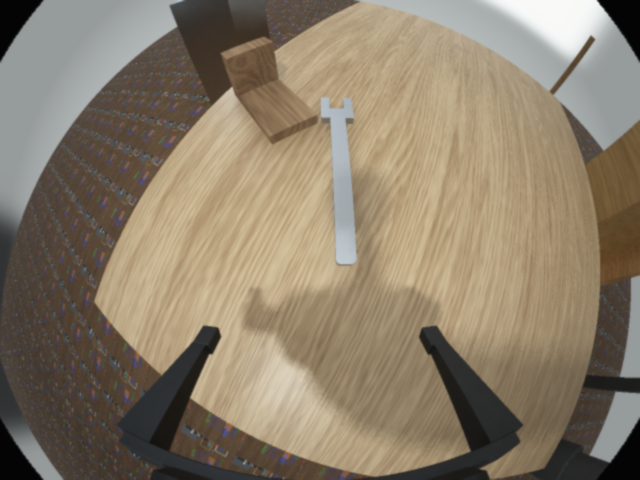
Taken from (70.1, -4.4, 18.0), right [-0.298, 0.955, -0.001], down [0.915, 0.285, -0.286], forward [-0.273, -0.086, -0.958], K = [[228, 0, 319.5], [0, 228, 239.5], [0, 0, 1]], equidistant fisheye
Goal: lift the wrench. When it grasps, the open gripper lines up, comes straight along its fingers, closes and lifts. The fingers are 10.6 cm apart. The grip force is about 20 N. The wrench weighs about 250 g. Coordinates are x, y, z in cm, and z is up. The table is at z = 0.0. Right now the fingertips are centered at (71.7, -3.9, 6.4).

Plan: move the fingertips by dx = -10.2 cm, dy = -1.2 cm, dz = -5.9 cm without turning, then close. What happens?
It's held firmly, and lifts cleanly.

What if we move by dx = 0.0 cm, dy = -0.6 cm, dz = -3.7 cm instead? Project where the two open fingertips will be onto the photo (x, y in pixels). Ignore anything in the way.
(235, 323) and (389, 324)

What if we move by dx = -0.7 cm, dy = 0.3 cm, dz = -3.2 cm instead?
(247, 319) and (406, 318)

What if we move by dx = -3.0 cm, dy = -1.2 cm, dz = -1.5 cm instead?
(227, 277) and (403, 277)

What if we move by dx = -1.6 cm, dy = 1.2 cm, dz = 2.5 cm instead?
(230, 312) and (470, 305)
